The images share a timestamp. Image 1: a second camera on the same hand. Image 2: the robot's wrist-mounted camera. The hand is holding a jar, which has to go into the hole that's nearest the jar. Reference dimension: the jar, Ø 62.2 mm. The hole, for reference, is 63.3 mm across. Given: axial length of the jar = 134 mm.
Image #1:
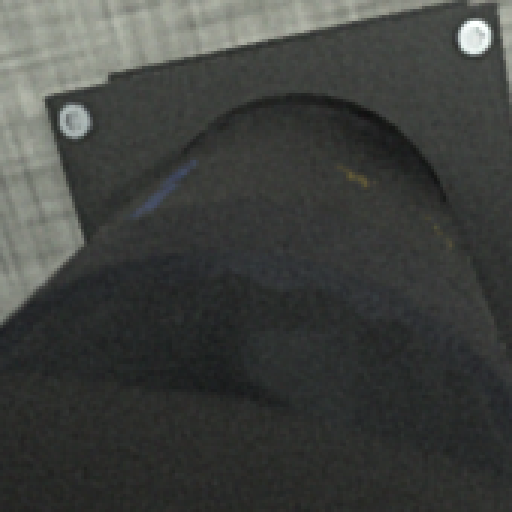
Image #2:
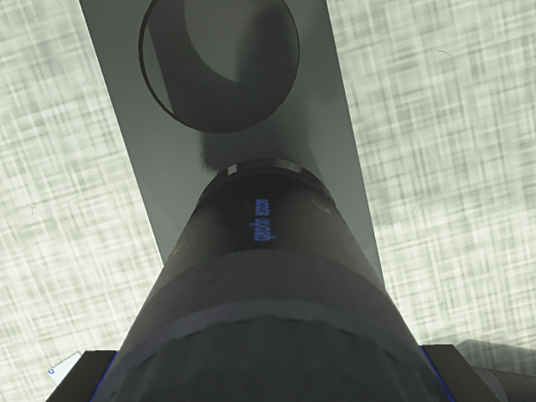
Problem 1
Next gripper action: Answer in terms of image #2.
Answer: It's lined up and straight, so push it straight in.
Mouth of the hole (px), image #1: (302, 250)
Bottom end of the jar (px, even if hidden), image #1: (299, 266)
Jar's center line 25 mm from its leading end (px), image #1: (292, 301)
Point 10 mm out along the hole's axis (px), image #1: (300, 261)
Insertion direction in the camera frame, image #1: [0.02, -0.37, 0.93]
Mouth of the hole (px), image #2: (265, 231)
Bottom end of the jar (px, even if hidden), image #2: (265, 242)
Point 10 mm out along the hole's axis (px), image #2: (266, 238)
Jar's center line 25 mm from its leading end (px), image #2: (266, 265)
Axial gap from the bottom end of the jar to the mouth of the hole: 14.9 mm
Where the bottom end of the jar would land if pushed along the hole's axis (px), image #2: (265, 231)
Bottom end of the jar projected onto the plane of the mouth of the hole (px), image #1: (302, 249)
